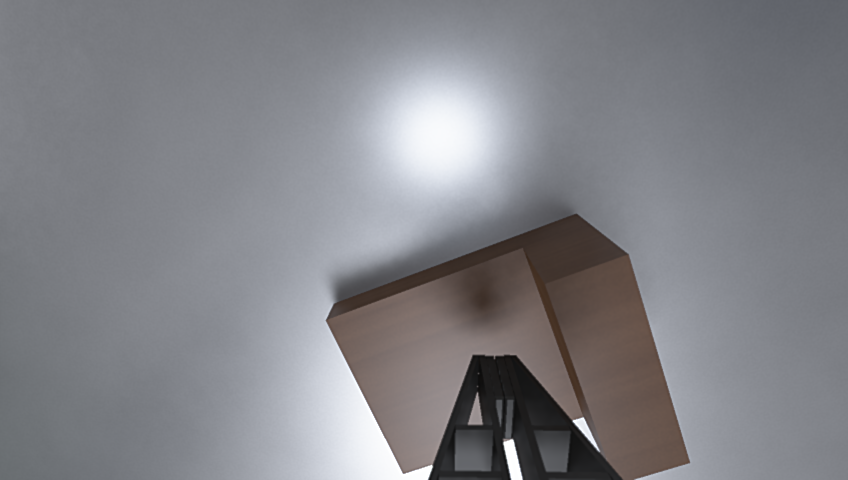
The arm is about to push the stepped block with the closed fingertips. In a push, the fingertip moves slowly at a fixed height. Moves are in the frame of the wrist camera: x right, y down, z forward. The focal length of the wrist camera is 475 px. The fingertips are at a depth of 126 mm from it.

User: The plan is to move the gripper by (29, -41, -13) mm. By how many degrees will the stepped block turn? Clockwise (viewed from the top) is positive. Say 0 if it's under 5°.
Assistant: 29

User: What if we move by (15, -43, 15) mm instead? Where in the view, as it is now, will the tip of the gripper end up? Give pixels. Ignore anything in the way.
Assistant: (538, 214)

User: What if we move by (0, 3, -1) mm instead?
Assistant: (493, 386)
